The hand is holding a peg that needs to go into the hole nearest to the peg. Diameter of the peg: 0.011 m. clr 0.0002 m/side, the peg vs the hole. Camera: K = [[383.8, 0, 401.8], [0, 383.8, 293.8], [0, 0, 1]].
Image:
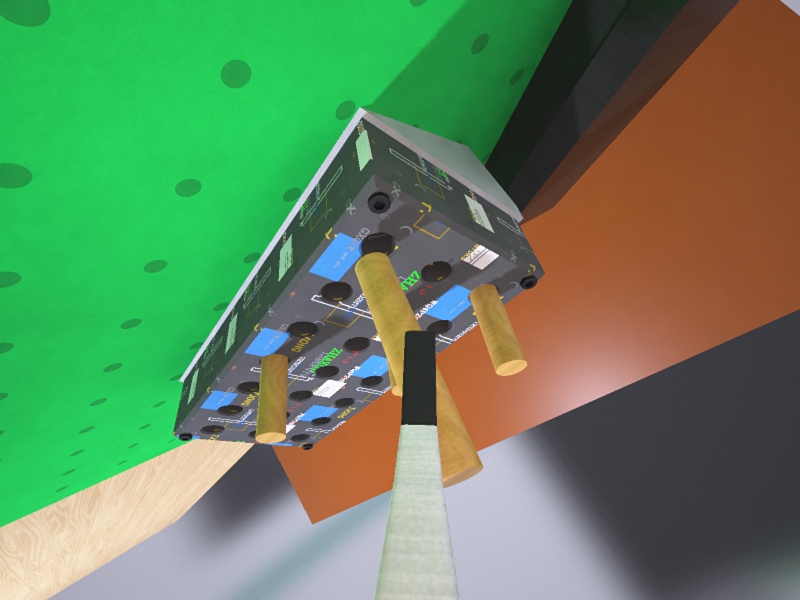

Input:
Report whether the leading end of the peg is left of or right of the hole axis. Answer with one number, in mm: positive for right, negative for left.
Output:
-2.9
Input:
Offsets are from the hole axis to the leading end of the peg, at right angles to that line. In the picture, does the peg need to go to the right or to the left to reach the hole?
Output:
It needs to go to the right.
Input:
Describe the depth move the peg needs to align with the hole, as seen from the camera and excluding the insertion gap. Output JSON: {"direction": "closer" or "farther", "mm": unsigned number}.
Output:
{"direction": "farther", "mm": 0.9}
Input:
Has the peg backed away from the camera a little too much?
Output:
No
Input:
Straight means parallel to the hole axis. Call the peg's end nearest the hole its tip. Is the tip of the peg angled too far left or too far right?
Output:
Too far left
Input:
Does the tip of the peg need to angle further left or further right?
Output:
Further right
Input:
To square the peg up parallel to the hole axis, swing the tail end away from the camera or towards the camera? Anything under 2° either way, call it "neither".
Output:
neither
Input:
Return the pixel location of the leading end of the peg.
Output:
(372, 265)
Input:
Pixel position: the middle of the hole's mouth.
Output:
(378, 247)
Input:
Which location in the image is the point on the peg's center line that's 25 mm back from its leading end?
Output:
(398, 330)
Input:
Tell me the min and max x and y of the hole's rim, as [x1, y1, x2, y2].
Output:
[361, 234, 396, 260]
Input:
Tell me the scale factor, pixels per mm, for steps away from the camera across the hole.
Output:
2.2
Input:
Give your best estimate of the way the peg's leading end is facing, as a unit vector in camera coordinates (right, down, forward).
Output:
[-0.33, -0.73, 0.59]
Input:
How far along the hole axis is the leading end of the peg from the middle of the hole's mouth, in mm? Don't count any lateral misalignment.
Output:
8.4 mm
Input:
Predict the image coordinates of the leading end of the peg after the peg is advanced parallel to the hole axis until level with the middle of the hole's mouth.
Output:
(369, 247)
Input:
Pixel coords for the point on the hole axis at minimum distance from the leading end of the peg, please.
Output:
(382, 266)
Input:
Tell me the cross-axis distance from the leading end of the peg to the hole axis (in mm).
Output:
3.0
